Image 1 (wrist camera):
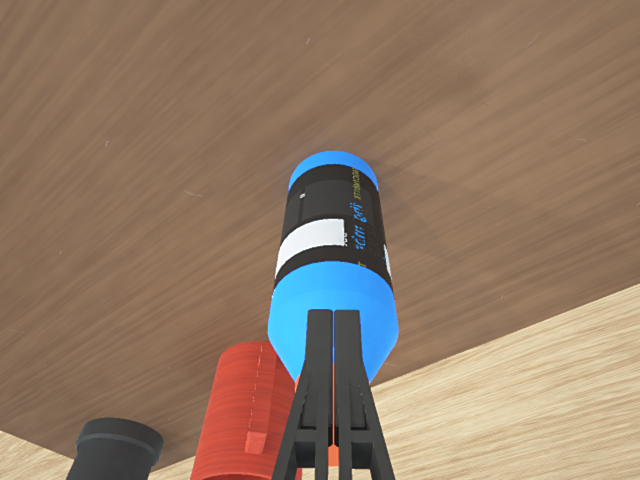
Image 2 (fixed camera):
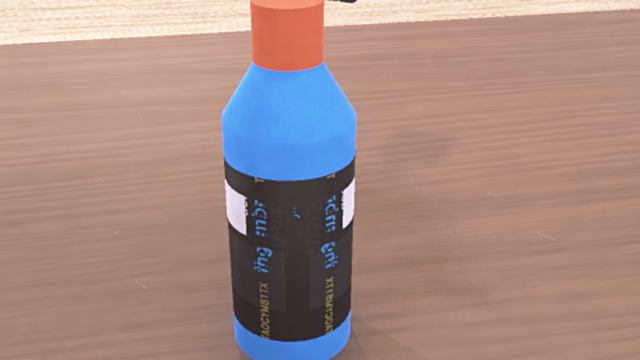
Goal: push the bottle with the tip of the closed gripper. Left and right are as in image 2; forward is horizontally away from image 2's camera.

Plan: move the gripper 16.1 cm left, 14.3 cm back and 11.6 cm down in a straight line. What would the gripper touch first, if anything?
The bottle
